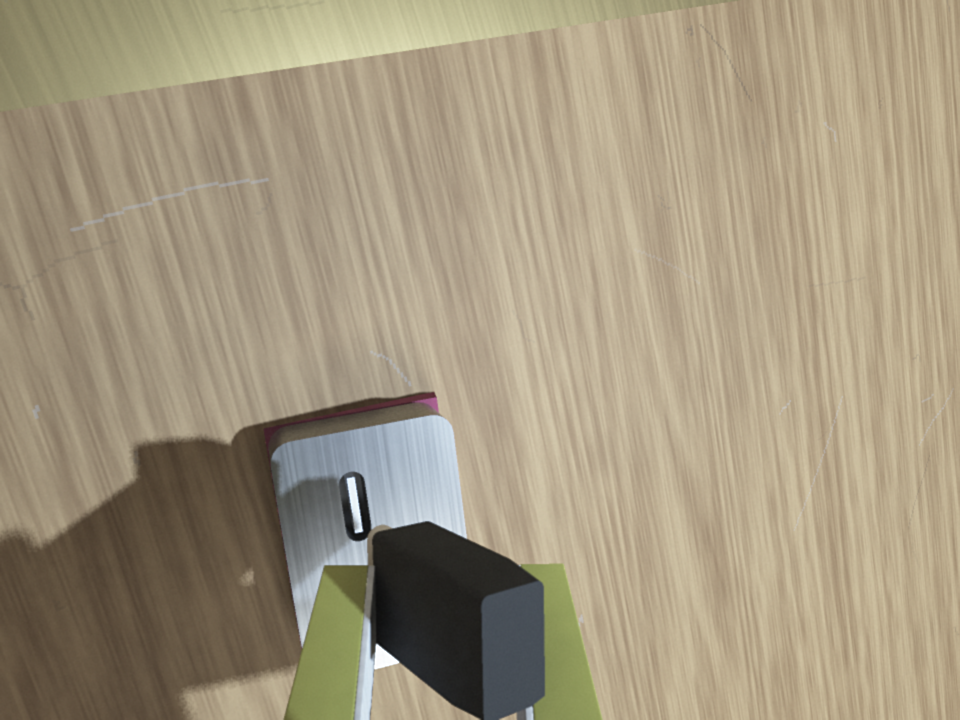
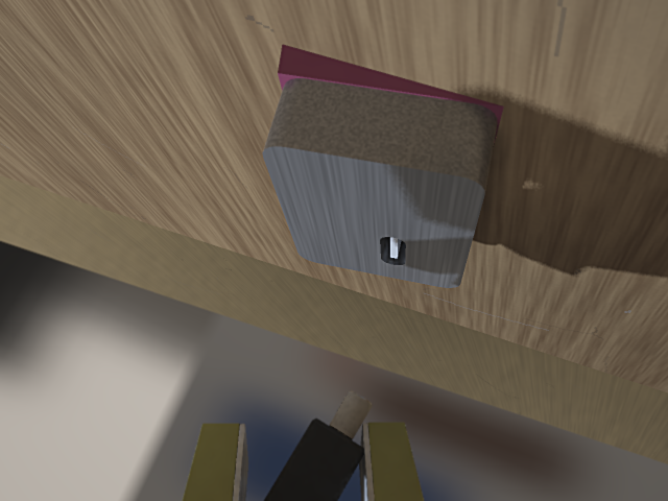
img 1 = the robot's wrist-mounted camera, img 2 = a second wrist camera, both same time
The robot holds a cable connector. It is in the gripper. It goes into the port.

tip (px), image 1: (380, 567)
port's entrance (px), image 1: (355, 506)
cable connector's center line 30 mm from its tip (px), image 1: (511, 649)
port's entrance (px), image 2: (392, 251)
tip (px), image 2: (360, 399)
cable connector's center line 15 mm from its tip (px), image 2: (309, 485)
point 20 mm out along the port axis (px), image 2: (367, 365)
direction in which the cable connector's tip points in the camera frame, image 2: [0.52, -0.81, 0.26]
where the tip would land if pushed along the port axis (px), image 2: (393, 251)
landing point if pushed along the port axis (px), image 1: (355, 506)

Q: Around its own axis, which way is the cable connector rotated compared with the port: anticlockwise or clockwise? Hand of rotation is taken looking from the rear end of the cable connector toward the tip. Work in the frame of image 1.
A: clockwise

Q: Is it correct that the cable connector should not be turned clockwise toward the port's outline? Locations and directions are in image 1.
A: Yes

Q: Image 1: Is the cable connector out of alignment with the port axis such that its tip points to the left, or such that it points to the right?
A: left

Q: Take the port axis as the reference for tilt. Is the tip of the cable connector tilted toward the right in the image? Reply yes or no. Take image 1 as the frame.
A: no

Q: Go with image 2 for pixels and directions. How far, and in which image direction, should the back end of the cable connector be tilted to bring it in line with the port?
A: 18.0° to the right

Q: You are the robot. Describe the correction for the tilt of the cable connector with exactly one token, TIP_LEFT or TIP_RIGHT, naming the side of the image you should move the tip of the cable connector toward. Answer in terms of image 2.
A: TIP_LEFT
